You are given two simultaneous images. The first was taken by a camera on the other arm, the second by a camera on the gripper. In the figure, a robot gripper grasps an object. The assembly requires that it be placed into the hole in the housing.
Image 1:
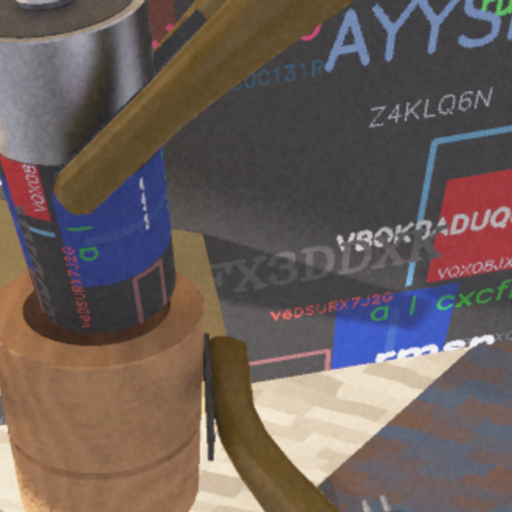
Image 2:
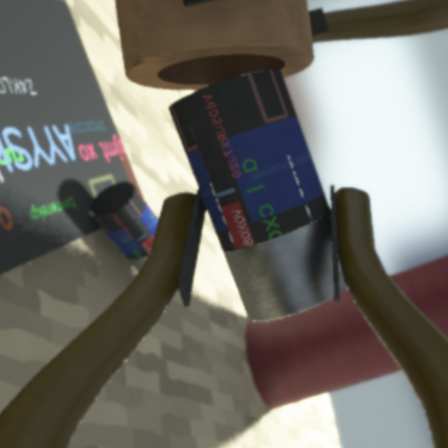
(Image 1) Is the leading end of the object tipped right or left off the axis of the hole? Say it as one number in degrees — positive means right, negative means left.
6
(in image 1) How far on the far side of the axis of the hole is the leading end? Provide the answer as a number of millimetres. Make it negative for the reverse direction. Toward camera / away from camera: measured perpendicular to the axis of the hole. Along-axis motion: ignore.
-1
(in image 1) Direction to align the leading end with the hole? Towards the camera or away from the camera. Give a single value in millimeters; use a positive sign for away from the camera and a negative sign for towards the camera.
1
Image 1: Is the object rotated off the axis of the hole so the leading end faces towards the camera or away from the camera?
Away
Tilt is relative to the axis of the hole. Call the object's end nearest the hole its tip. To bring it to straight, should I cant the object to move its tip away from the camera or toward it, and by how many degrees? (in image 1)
Tip toward the camera, 12°
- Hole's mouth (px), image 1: (96,304)
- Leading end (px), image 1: (106,284)
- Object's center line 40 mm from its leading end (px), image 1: (63,73)
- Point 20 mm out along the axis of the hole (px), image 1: (89,204)
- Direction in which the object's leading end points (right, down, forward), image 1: [0.08, 0.65, 0.75]
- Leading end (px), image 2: (224,88)
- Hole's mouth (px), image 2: (222,70)
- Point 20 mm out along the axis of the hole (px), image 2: (234,160)
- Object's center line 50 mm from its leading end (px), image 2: (302,298)
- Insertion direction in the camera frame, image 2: [-0.13, -0.99, -0.03]
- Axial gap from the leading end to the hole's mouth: 4 mm
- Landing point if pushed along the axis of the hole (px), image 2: (222,68)
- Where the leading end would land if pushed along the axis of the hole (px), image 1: (108,305)
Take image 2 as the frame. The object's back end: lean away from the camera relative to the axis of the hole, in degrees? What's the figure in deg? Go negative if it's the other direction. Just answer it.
3
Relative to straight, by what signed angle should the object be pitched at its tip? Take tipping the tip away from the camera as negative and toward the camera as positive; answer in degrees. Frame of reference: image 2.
-3°
